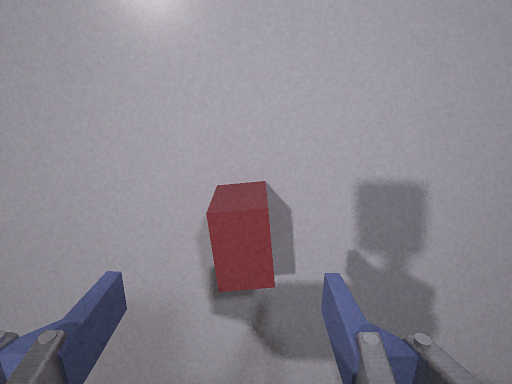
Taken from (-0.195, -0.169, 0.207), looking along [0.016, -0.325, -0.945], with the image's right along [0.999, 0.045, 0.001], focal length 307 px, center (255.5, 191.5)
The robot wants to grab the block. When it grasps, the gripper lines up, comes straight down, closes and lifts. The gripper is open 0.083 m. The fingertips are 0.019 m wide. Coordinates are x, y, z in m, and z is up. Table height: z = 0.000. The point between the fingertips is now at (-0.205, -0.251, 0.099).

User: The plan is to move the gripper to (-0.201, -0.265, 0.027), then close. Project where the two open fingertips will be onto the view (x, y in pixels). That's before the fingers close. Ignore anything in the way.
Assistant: (176, 240) and (303, 241)

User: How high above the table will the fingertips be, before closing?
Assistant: 0.027 m

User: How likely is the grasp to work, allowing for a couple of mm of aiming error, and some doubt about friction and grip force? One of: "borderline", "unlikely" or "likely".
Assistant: likely

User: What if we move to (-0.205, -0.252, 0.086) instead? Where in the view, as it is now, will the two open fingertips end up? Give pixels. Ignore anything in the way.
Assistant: (135, 276) and (316, 277)

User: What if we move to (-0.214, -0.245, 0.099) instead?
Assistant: (98, 278) and (300, 280)

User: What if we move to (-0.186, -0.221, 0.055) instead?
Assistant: (187, 191) and (346, 193)

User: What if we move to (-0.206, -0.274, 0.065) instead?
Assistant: (150, 287) and (302, 288)
